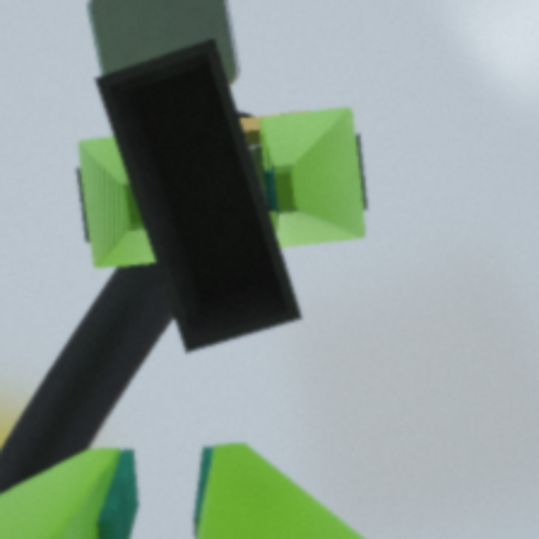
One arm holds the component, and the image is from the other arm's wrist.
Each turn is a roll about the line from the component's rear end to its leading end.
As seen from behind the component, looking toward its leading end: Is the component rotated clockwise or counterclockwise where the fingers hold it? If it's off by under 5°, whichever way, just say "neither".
clockwise
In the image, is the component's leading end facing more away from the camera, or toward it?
toward
